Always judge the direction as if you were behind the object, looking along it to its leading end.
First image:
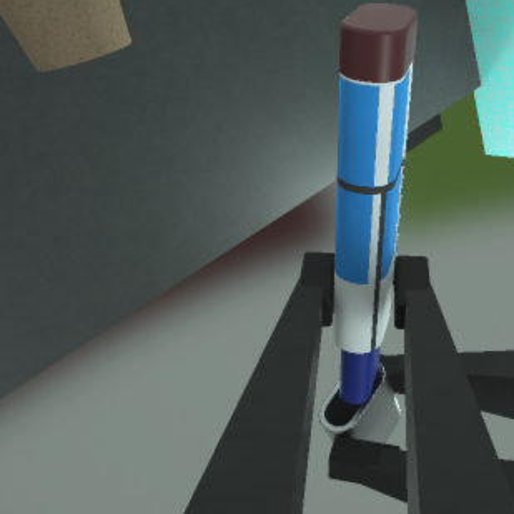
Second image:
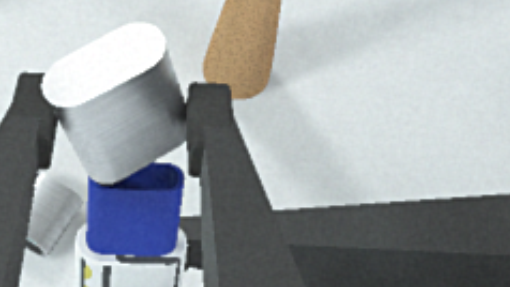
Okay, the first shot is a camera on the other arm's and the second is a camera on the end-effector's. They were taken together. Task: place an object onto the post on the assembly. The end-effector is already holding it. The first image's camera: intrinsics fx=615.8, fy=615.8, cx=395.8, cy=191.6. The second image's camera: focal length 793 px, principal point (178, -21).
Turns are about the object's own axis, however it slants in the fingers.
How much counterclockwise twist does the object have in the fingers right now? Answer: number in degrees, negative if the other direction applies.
27
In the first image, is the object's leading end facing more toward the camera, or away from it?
Toward
